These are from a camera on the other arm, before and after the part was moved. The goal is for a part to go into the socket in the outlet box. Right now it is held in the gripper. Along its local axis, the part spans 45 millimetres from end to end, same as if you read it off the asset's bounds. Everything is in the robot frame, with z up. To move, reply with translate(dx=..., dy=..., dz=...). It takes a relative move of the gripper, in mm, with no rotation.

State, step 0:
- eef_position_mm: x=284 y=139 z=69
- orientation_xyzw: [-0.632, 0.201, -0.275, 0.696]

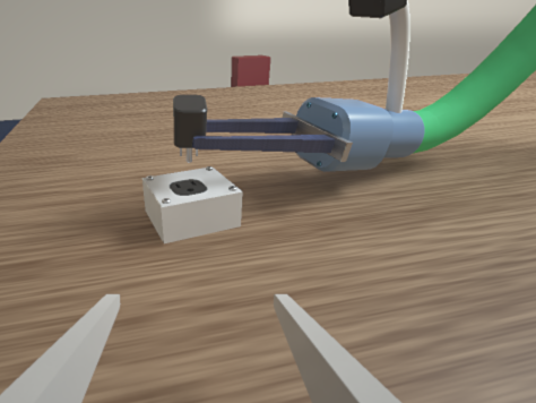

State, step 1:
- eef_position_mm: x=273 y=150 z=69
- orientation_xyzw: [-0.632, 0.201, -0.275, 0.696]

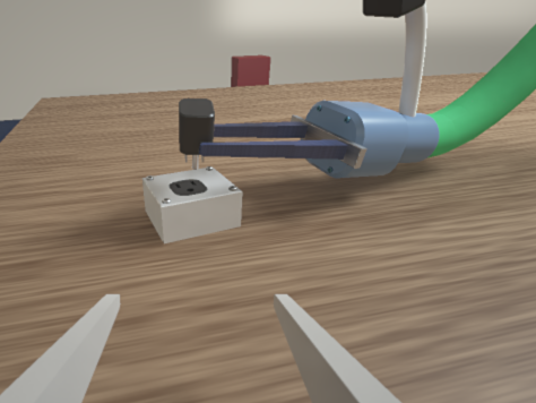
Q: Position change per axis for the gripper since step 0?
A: x=-11 y=11 z=0
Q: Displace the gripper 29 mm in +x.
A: translate(dx=29, dy=0, dz=0)
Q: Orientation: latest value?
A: [-0.632, 0.201, -0.275, 0.696]
